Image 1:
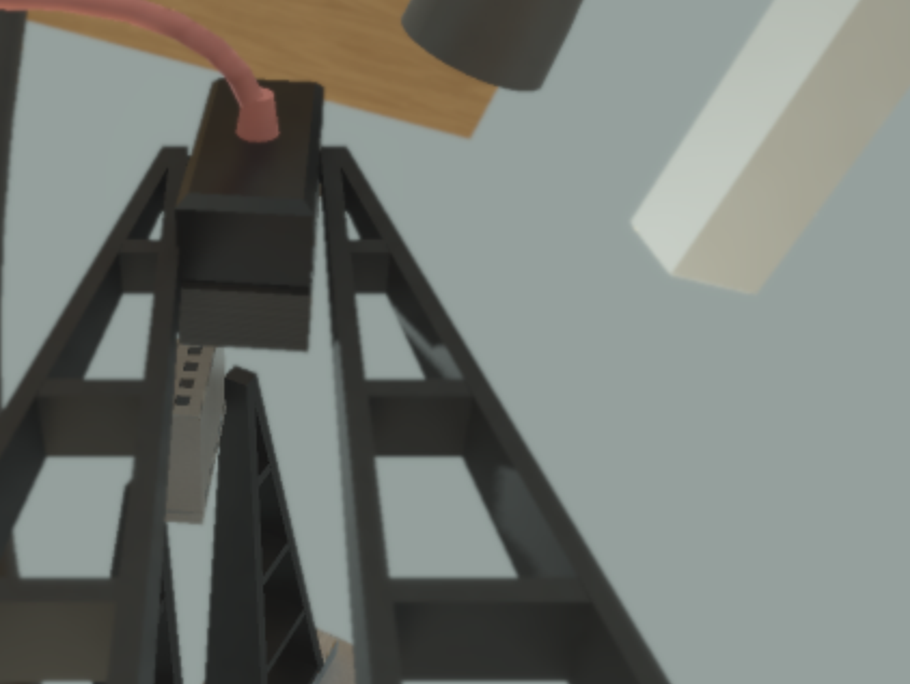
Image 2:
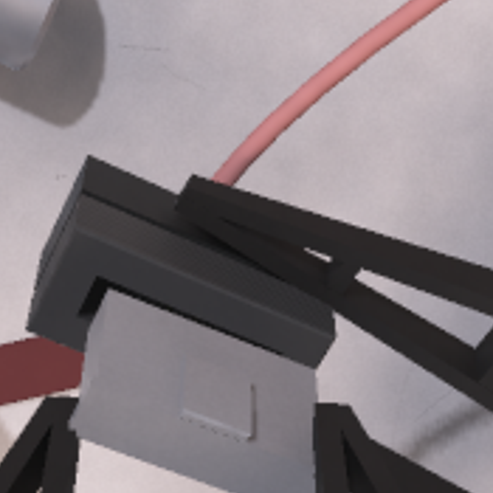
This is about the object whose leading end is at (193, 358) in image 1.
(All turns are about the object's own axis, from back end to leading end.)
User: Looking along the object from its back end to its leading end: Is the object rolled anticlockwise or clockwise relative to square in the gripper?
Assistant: clockwise

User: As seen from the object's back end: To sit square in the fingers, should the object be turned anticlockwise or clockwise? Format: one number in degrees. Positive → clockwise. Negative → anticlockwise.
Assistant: -22.9

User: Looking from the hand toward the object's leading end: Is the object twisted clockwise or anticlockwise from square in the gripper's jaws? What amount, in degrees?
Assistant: 22.9° clockwise

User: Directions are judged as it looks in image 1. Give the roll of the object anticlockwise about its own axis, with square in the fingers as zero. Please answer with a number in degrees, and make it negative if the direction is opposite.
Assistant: 22.9
